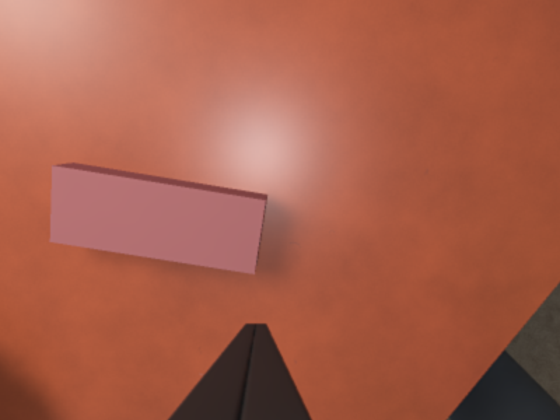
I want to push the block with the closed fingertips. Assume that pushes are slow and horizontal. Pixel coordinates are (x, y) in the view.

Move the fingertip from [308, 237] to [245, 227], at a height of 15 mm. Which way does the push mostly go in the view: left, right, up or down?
left

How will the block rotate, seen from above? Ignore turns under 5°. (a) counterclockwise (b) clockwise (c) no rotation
c
